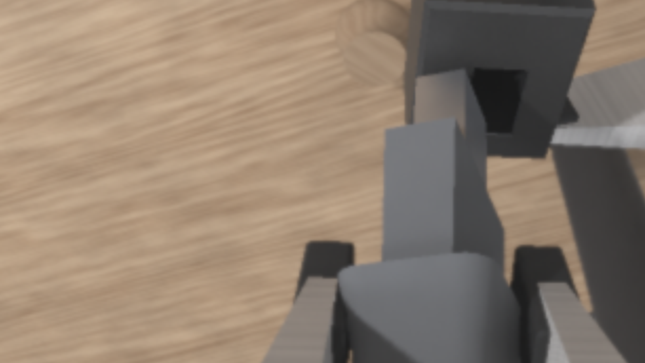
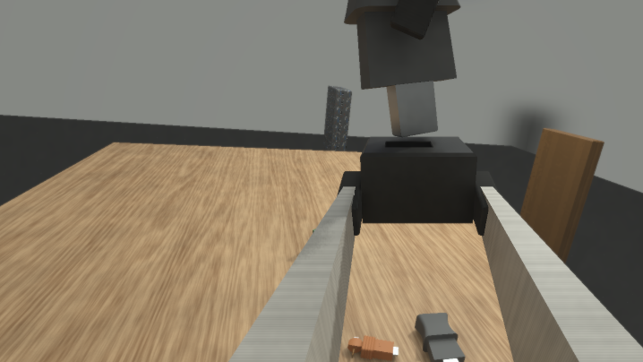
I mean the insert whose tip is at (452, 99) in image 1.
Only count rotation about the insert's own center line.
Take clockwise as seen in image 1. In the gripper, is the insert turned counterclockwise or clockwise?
Counterclockwise

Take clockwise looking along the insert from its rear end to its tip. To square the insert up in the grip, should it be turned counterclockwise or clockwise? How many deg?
20° clockwise

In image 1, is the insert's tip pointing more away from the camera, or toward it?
Away

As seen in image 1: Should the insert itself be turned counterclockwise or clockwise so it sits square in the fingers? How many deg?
20° clockwise
